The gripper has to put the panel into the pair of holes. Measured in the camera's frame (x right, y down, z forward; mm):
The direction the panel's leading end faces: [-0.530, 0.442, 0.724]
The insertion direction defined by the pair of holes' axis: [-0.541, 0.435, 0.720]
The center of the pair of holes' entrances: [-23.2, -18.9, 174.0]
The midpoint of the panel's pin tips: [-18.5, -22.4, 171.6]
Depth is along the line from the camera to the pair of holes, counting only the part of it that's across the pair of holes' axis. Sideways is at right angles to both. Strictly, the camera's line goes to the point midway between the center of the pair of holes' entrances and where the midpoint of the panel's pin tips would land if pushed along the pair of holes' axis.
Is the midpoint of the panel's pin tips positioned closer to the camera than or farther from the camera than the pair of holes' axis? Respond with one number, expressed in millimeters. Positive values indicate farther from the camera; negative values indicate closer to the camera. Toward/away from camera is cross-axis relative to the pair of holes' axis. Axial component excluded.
2.4
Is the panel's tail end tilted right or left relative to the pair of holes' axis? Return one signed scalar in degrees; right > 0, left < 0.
-1
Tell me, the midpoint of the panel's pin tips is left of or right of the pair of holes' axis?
Right
